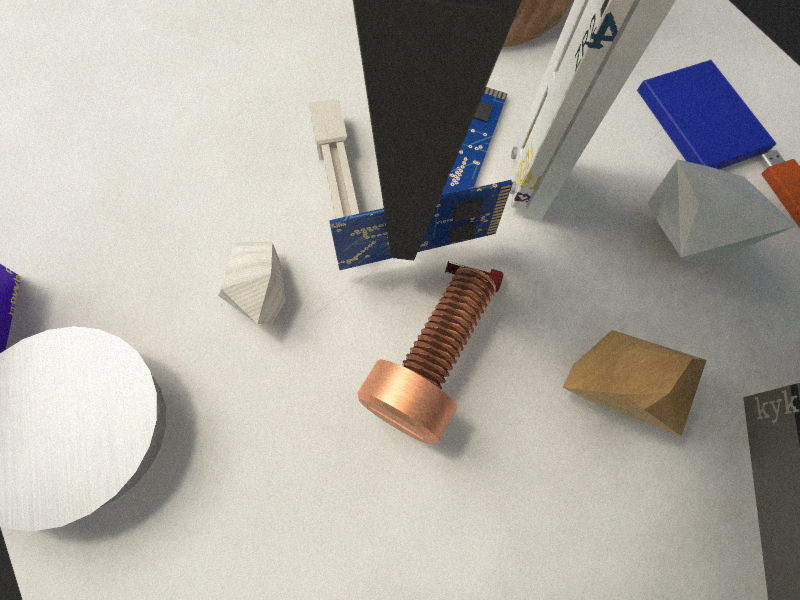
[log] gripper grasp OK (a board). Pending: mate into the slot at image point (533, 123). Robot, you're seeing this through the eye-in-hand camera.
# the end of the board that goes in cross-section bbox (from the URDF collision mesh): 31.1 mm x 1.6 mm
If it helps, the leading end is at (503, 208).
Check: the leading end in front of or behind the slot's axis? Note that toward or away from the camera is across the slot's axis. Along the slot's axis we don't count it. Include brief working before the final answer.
Leading end at (503, 208), slot at (533, 123)
Gap along the axis ≈ 7.3 mm
Pushed straight in, it lands at (523, 211)
Its miss has a component of 6.4 px toward the viewer
Scale that way ≈ 0.6 px/mm
Offset = 6.4 / 0.6 = 10.7 mm
So: In front

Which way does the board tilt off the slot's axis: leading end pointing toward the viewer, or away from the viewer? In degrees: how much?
Away, 13°

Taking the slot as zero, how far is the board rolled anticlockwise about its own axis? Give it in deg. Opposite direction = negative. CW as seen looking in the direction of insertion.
4

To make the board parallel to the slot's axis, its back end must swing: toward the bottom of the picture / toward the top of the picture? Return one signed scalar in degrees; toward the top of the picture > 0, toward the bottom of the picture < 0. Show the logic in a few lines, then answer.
Leading end at (503, 208)
50 mm back along its center line: (366, 240)
If it were straight, that would be at (363, 191)
The difference has a component of 43.8 px toward the bottom of the picture
At about 2.86 px/mm, that's 43.8 / 2.86 = 15.3 mm
Its back end leans asin(15.3 / 50) = 18° that way, so its leading end points toward the top of the picture
So: 18

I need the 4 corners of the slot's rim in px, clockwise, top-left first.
(547, 86), (547, 94), (520, 155), (520, 148)

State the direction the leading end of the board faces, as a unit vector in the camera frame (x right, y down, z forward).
[0.97, -0.24, 0.11]

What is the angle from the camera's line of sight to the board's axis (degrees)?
70°

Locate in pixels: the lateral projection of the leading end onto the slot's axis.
(512, 121)
